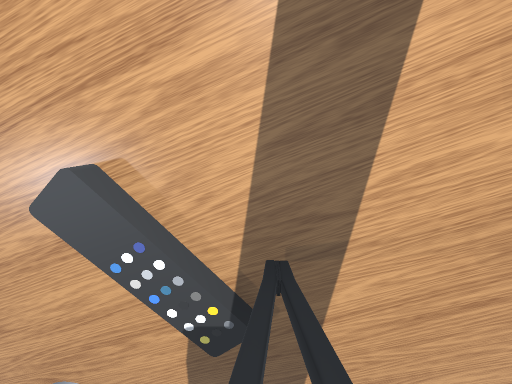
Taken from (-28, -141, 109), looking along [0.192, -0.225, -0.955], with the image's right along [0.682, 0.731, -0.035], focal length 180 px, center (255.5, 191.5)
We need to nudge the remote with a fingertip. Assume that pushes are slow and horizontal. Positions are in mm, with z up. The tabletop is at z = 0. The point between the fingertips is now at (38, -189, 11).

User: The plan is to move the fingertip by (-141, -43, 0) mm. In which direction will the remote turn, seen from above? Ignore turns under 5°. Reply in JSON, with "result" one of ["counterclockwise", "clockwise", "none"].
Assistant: {"result": "none"}
